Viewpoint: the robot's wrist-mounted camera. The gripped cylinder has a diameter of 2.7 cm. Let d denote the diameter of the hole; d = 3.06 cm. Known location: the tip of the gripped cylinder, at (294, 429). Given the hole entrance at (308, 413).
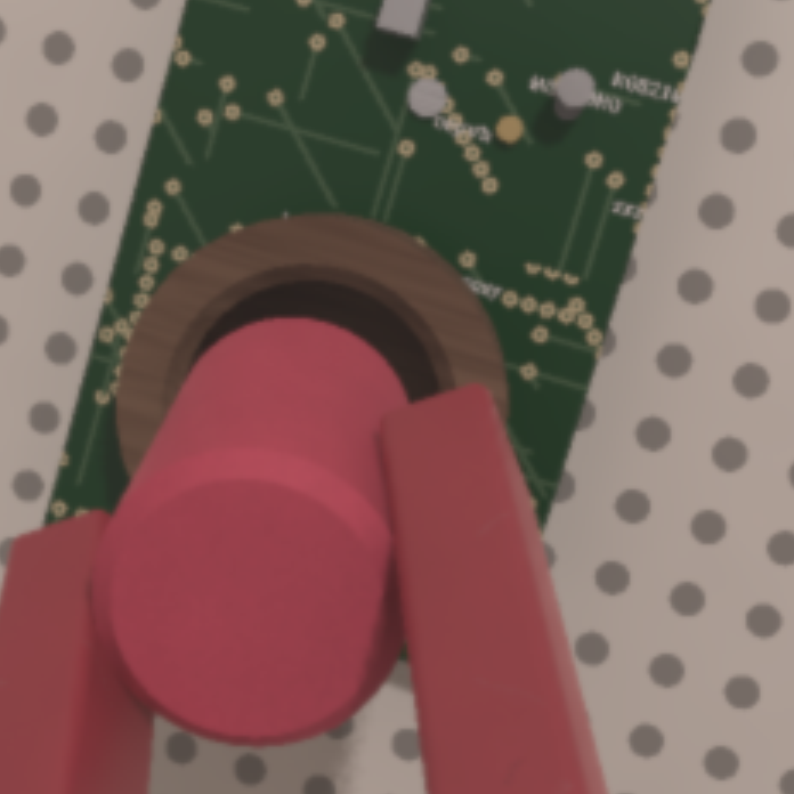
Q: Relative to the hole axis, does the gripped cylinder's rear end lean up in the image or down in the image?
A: Down
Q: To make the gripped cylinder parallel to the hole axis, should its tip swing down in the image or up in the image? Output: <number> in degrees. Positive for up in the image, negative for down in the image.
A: -8
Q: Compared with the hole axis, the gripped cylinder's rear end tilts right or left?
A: Right
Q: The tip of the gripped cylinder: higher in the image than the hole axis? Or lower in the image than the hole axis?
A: Lower
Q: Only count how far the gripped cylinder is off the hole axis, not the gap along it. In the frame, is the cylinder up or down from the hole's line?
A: It's down from the line in the frame.
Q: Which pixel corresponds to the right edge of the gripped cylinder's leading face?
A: (395, 430)
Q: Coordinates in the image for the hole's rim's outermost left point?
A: (178, 410)
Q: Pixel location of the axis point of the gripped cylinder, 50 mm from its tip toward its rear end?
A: (248, 602)
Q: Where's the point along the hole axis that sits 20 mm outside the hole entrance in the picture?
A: (284, 440)
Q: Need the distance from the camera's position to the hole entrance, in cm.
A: 19.0 cm
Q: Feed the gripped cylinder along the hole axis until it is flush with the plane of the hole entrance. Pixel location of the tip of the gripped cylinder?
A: (298, 424)
